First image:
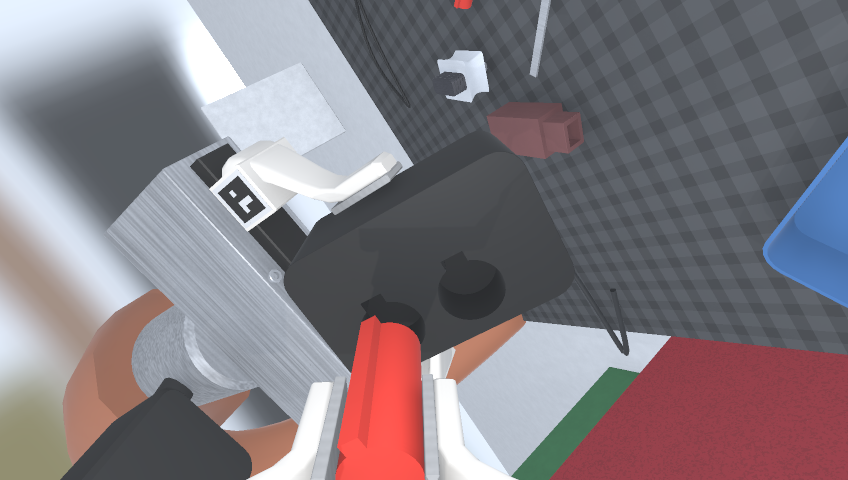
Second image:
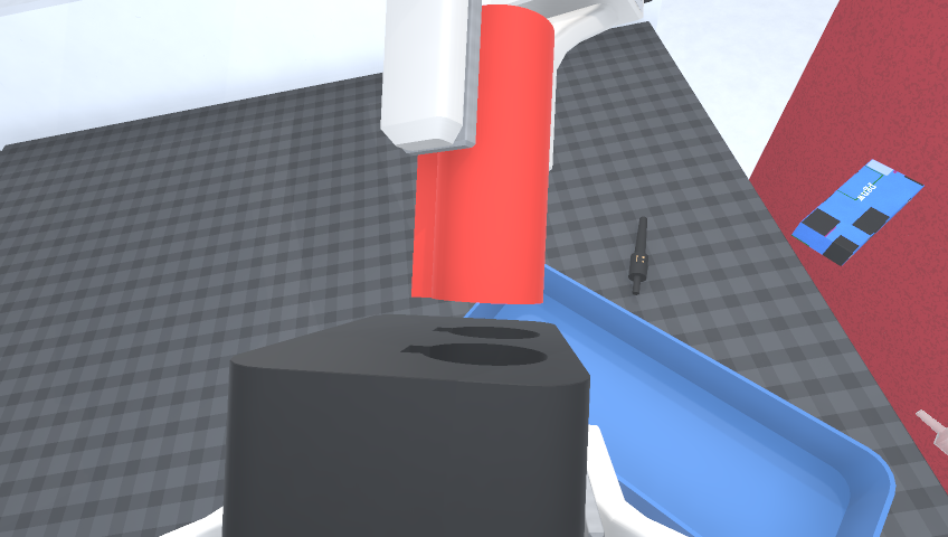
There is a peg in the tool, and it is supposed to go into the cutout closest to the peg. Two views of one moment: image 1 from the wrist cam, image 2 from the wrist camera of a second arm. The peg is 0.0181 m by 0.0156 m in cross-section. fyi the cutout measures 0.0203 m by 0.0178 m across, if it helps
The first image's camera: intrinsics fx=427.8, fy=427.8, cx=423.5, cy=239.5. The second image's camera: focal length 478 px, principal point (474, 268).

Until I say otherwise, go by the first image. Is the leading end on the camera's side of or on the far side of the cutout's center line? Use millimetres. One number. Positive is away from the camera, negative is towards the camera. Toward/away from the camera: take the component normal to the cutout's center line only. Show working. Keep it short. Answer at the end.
The first image: leading end at (390, 348), cutout at (392, 330)
The second image: leading end at (486, 299), cutout at (484, 353)
Let g be the gap along the axis, d the offset away from the first image's camera, and s the offset to the right in the first image
s ≈ -0.4 mm
In the first image it looks 4.6 mm out along the axis: 0.56 g + 0.83 d = 4.6
In the second image it looks 7.3 mm out along the axis: 0.99 g - 0.1 d + 0.13 s = 7.3
Solving: g = 7.5 mm, d = 0.5 mm
Answer: 0.5

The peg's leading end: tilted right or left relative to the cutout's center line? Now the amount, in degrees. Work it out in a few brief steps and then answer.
Leading end at (390, 348)
30 mm back along its center line: (382, 445)
If it were straight, that would be at (382, 445)
The difference has a component of 0.8 px right
At about 5.28 px/mm, that's 0.8 / 5.28 = 0.2 mm
Its tail end leans asin(0.2 / 30) = 0° that way
Answer: 0°

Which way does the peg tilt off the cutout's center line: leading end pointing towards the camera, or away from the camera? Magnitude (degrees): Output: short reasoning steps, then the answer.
Leading end at (390, 348)
30 mm back along its center line: (382, 445)
If it were straight, that would be at (382, 445)
The difference has a component of 0.2 px away from the camera
At about 3.92 px/mm, that's 0.2 / 3.92 = 0.1 mm
Its tail end leans asin(0.1 / 30) = 0° that way
Answer: 0°
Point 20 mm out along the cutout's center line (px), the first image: (389, 381)
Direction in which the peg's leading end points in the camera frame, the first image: [-0.03, -0.38, 0.92]
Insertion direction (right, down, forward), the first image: [-0.02, -0.38, 0.92]
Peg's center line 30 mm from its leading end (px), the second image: (496, 86)
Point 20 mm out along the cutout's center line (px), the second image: (490, 211)
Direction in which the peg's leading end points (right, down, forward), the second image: [-0.05, 1.00, -0.01]
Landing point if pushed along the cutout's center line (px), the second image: (484, 353)
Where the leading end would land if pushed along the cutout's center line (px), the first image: (391, 331)

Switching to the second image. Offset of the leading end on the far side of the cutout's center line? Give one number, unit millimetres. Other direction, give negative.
-0.5

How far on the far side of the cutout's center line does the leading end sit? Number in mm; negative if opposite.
-0.5

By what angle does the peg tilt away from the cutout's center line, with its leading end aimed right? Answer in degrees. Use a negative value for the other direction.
0
